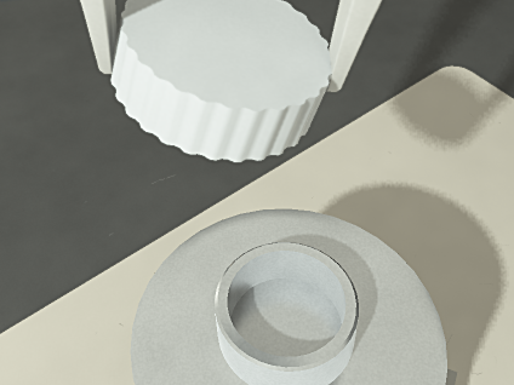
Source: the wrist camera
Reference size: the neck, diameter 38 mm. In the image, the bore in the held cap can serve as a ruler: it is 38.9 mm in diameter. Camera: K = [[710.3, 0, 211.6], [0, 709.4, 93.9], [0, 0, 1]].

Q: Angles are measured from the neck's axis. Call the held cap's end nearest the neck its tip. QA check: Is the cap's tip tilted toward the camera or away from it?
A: The tip is tilted 3° toward the camera.

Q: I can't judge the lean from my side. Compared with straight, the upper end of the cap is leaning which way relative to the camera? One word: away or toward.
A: away

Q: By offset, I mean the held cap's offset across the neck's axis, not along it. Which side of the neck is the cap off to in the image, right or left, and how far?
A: Left, 15.0 mm

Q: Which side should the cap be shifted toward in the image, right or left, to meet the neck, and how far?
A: Right, 15.0 mm

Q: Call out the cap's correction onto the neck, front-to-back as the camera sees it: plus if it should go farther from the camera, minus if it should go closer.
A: -9.3 mm

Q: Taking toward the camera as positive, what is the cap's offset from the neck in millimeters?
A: -9.3 mm

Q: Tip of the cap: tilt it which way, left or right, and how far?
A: 17° to the right

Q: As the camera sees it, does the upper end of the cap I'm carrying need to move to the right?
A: No

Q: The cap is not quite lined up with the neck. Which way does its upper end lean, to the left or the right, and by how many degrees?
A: To the right, 17°
